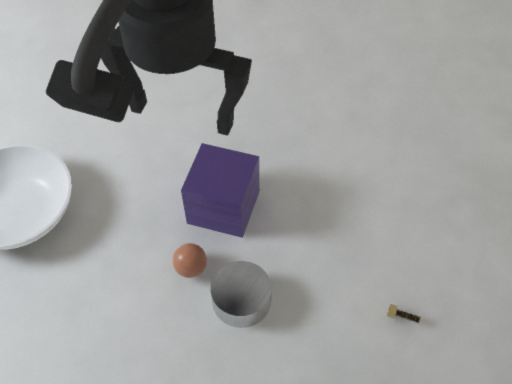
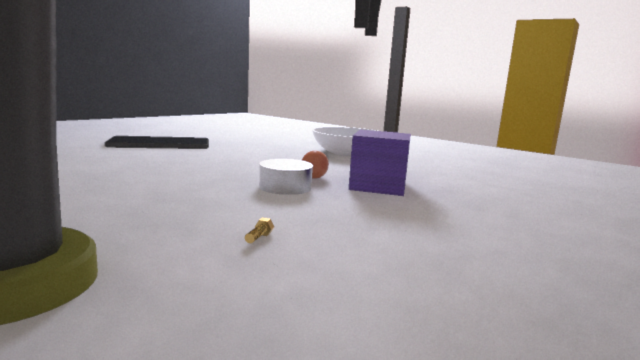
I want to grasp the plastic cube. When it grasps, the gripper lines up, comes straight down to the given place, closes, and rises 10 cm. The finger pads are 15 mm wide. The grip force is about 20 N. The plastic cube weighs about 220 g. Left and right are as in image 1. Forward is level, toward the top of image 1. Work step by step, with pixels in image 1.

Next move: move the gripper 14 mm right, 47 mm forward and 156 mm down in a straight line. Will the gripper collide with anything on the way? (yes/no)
Path of the gripper's tip: [181, 117] to [212, 180]
Height above the table: 177 mm to 20 mm
After 121 mm, a finger hits the plastic cube at [241, 169].
Answer: yes
